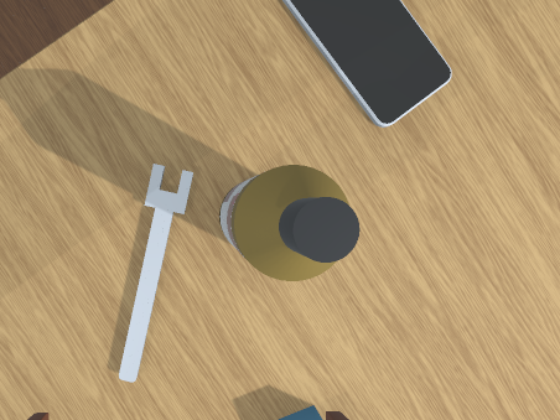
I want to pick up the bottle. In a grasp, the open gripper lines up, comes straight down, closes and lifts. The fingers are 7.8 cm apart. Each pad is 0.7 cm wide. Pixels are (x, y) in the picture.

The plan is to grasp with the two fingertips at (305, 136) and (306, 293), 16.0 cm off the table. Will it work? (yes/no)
yes
